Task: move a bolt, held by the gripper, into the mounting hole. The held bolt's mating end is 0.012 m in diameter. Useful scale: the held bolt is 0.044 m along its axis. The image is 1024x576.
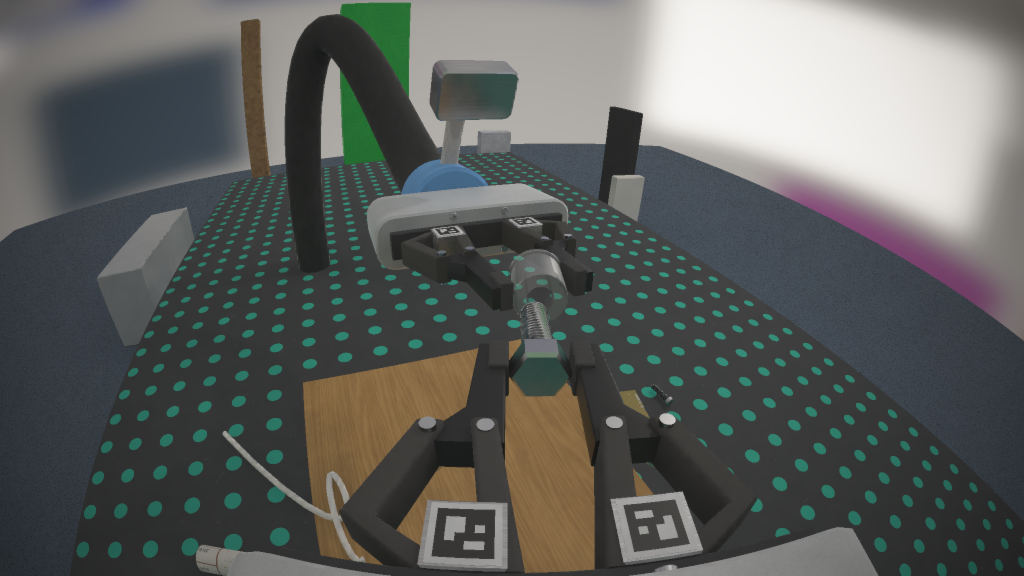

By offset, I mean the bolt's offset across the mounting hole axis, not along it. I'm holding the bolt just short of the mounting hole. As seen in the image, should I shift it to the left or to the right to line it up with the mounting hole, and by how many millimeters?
To the right, 4 mm

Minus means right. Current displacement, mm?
4 mm
